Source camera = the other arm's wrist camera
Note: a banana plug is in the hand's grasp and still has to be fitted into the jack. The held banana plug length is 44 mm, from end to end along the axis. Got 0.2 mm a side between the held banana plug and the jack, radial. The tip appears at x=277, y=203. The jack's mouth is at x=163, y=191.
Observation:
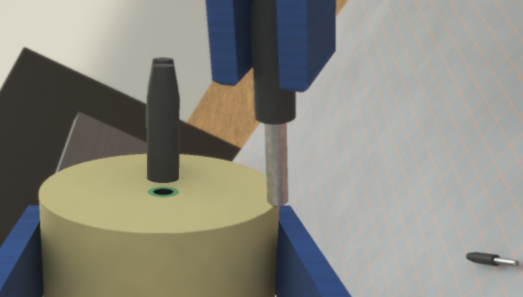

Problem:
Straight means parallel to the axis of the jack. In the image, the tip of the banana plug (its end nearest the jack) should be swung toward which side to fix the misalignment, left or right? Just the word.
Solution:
left
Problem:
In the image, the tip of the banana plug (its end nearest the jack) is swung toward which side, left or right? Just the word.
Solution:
right
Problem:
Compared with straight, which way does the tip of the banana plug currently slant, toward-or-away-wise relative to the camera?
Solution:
Away from the camera
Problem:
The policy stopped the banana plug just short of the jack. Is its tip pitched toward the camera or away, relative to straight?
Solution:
Its tip is pitched away from the camera.
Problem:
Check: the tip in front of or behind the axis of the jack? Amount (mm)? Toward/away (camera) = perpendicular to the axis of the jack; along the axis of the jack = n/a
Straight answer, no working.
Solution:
in front, 14 mm
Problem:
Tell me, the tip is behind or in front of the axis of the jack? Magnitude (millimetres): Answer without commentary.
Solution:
in front, 14 mm
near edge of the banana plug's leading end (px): x=278, y=207
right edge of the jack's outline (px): x=173, y=192
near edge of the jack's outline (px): x=162, y=195
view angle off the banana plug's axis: 60°
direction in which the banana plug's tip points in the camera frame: [0.09, 0.91, 0.41]
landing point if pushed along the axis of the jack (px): x=277, y=219
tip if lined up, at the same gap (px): x=163, y=177
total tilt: 11°
